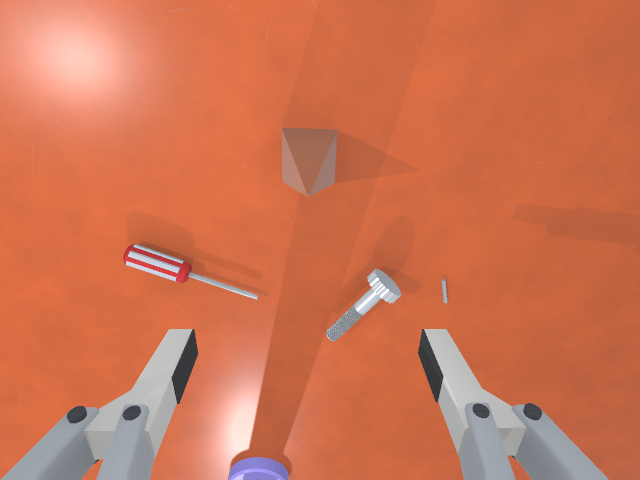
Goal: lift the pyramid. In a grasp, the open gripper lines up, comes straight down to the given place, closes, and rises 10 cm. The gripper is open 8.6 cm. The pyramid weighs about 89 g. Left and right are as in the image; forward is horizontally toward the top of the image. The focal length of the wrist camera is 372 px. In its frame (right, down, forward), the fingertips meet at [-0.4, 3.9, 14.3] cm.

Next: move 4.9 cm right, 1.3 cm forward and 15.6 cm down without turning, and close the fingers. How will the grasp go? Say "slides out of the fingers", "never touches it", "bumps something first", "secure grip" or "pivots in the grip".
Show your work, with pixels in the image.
Open fingertips: [317, 183] and [431, 184]
Their height above the table: 8.3 cm
Way in: a finger hits the pyramid at [309, 194].
Answer: bumps something first
